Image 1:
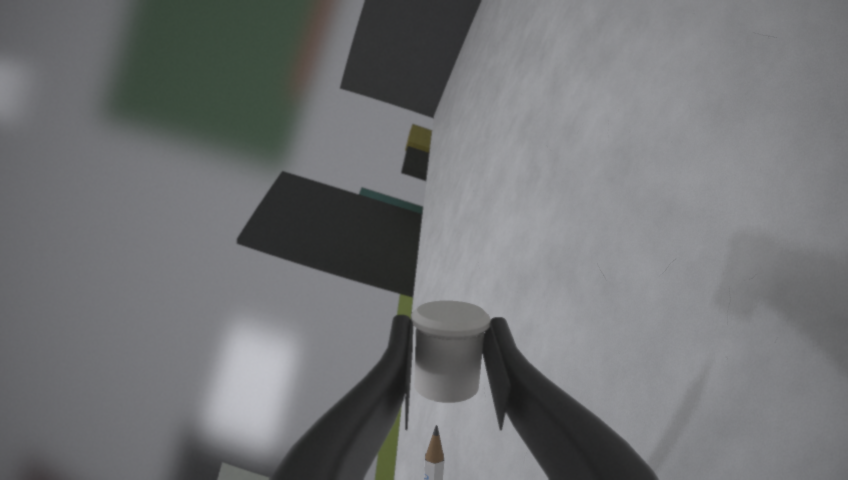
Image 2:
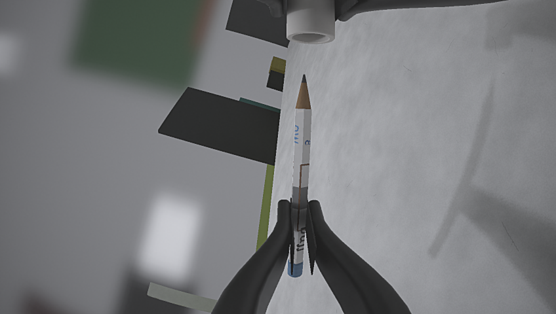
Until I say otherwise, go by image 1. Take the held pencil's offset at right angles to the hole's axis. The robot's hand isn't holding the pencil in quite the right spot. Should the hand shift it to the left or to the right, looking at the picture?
It should shift it to the right.
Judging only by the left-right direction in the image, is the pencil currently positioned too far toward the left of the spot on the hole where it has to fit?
Yes
